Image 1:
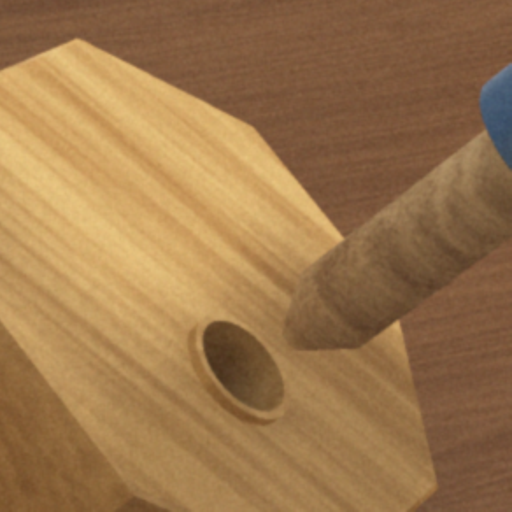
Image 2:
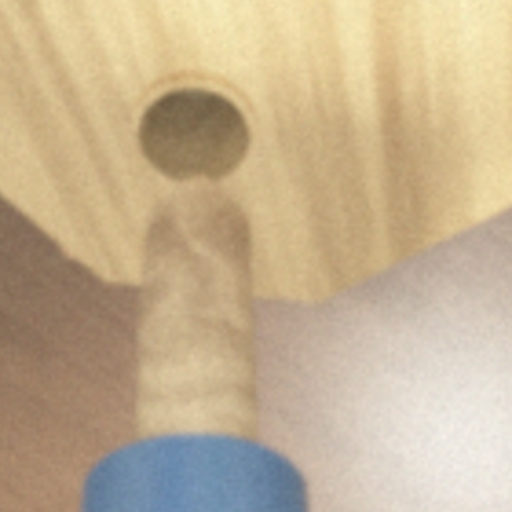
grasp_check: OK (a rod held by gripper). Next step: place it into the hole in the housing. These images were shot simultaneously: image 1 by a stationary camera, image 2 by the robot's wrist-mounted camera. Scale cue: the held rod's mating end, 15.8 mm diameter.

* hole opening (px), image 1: [243, 365]
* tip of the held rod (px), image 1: [293, 337]
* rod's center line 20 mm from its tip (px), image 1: [377, 274]
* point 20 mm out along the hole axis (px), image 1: [322, 303]
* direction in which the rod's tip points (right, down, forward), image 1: [-0.56, 0.58, 0.59]
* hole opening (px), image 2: [194, 138]
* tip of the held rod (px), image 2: [197, 189]
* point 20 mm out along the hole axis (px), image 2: [193, 219]
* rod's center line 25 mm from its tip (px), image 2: [197, 305]
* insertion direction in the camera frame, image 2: [-0.03, -0.81, 0.59]
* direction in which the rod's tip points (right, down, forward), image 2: [-0.03, -0.82, 0.57]
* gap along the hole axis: 10.9 mm
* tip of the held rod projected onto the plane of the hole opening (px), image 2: [198, 146]
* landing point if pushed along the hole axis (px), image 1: [251, 370]
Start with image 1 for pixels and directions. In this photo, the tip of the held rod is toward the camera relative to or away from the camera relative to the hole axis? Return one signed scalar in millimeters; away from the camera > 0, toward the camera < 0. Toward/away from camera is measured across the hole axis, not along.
+0.8
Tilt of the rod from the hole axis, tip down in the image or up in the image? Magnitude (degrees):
1° up
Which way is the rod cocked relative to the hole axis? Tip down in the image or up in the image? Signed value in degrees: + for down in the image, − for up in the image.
-1
